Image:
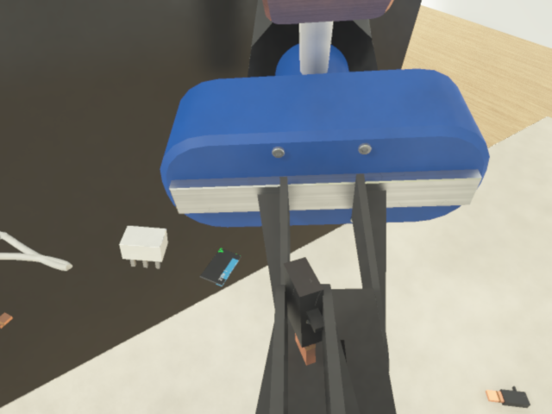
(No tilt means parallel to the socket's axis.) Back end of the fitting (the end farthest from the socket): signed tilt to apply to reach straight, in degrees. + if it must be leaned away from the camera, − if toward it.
-4.3°

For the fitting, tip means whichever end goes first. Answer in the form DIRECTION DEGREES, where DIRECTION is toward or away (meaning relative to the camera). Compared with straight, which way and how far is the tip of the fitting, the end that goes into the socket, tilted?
toward 4.3

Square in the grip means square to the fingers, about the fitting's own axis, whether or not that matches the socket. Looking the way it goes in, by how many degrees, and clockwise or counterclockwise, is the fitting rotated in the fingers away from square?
It's rotated 20.5° counterclockwise away from square.

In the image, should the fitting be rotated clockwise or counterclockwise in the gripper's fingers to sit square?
clockwise

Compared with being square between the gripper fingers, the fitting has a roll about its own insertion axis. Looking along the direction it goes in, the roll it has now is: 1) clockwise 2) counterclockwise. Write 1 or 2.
2

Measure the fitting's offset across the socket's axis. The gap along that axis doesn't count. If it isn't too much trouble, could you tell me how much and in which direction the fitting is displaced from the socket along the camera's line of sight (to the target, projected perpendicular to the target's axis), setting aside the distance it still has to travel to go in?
1.2 mm toward the camera

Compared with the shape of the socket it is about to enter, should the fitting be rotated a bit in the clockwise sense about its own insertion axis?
Yes

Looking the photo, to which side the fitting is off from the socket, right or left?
Left
